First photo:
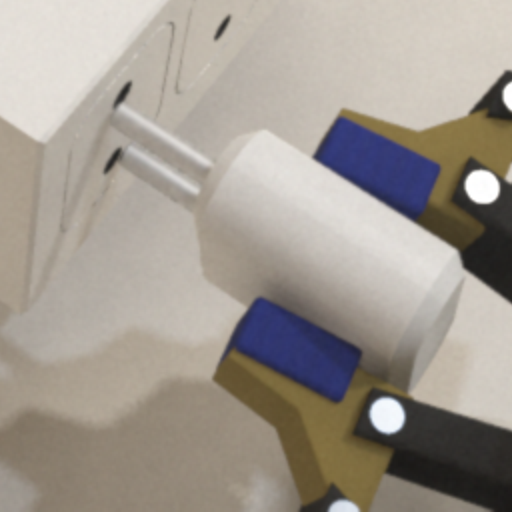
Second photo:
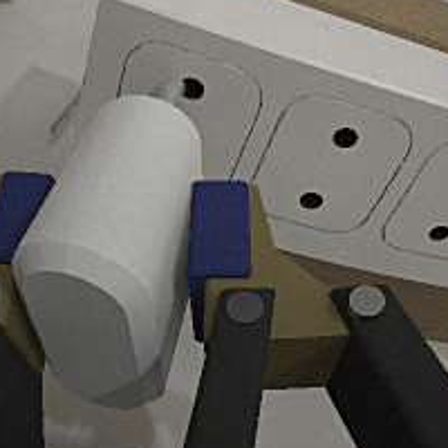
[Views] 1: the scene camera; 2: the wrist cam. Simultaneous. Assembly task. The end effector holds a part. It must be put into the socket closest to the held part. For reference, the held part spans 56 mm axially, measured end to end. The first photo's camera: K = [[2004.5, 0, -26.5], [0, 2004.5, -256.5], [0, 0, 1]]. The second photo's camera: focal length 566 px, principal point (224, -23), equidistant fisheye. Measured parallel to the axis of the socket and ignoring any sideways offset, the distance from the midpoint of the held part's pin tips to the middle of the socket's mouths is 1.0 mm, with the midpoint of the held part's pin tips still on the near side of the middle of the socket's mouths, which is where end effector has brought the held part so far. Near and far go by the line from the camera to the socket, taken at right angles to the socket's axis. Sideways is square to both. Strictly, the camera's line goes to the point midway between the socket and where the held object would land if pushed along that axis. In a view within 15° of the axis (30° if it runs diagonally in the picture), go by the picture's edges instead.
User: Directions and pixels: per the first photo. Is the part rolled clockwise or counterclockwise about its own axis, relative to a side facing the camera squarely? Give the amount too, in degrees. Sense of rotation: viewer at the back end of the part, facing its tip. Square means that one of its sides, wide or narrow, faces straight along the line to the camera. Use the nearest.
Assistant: clockwise, 13.6°

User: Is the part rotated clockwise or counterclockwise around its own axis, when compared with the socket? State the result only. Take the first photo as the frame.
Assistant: counterclockwise

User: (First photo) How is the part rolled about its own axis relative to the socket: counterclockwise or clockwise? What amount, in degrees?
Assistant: counterclockwise, 15.9°
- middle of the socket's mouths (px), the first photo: (117, 128)
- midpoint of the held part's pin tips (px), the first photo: (120, 132)
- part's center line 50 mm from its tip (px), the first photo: (402, 316)
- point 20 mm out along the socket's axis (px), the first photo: (225, 198)
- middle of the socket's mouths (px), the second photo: (179, 124)
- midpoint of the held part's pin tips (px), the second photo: (176, 123)
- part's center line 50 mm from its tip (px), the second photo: (99, 321)
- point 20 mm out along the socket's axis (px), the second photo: (156, 187)
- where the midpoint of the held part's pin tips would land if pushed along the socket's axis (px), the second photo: (177, 120)
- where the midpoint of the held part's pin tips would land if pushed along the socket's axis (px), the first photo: (115, 129)
